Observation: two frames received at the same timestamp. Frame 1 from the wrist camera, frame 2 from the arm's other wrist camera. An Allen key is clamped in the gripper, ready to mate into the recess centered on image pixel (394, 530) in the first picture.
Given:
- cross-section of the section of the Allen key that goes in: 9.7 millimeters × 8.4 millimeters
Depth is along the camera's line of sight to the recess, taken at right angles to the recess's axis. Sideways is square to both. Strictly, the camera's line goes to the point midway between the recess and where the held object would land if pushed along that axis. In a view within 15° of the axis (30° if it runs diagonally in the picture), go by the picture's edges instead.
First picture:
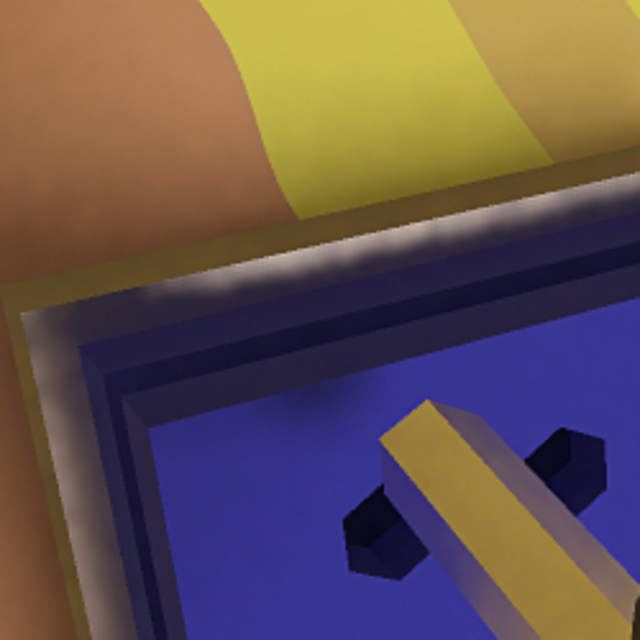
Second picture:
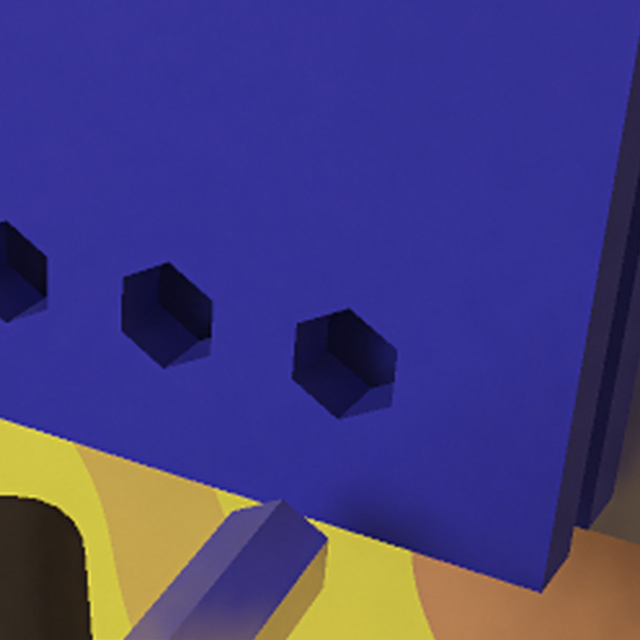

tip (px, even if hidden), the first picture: (429, 451)
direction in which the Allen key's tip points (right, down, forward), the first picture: [-0.48, -0.44, 0.76]
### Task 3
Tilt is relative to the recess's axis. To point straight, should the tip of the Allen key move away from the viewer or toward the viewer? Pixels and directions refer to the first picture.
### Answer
toward
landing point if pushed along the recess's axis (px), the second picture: (332, 493)
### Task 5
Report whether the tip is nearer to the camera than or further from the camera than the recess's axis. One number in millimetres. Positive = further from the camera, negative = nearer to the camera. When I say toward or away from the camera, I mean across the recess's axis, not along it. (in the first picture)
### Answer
-10.4
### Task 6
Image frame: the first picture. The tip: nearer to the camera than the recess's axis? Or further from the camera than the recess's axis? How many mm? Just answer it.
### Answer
nearer, 10.4 mm
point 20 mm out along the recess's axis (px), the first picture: (500, 637)
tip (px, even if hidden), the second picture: (280, 546)
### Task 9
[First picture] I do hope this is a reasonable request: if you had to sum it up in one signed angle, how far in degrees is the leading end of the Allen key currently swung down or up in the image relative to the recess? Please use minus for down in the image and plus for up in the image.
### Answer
+4.2°
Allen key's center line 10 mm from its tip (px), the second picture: (233, 606)
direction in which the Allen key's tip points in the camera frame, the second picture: [0.50, -0.43, 0.75]
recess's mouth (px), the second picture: (343, 364)
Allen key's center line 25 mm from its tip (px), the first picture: (558, 601)
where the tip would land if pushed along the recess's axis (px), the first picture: (376, 403)
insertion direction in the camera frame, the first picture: [-0.55, -0.41, 0.73]
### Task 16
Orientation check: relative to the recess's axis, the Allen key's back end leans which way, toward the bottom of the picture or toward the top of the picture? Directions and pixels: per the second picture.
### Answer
down
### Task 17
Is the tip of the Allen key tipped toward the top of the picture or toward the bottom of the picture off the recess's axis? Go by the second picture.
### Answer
up
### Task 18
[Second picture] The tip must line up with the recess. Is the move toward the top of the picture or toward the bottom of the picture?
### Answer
up
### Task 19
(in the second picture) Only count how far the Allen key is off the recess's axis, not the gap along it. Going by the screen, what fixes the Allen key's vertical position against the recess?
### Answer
Bring it higher
